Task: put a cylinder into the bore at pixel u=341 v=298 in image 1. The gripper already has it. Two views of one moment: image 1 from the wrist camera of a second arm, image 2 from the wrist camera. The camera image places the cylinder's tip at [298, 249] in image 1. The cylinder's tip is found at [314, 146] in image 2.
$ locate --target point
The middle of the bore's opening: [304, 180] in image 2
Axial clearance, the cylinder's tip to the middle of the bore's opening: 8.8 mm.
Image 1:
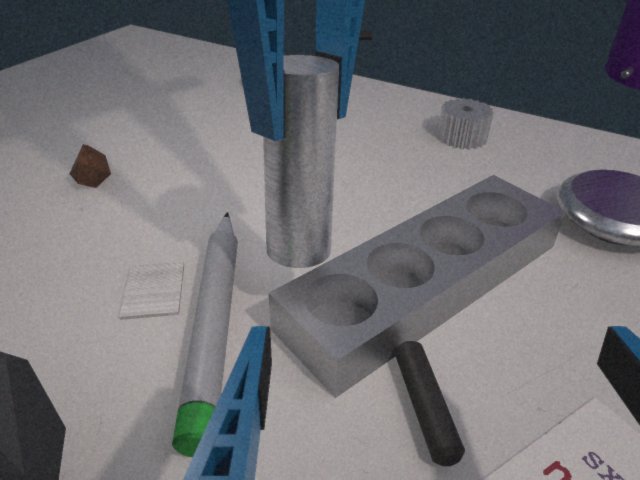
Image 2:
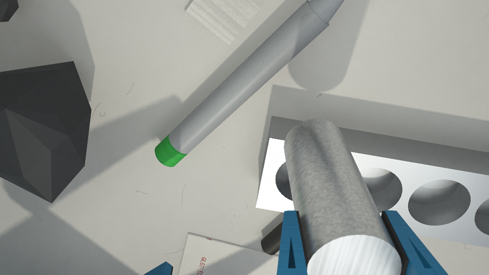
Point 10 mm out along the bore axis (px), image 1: [342, 279]
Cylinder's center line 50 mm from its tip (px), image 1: [299, 129]
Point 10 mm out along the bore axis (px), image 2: [305, 193]
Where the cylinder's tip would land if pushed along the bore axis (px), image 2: [313, 135]
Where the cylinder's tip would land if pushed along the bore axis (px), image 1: [299, 266]
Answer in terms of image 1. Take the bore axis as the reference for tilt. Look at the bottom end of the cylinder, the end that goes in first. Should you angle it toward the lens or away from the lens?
away
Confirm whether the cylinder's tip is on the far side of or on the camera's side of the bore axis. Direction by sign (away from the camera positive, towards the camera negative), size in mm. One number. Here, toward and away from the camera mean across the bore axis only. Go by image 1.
+18
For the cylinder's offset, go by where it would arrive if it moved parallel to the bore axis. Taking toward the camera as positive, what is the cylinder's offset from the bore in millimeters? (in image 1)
-18 mm
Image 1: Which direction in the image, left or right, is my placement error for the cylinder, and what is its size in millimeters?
Left, 17 mm
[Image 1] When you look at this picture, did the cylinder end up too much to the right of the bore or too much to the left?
left
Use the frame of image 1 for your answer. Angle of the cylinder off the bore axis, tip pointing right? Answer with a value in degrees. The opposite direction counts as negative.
-1
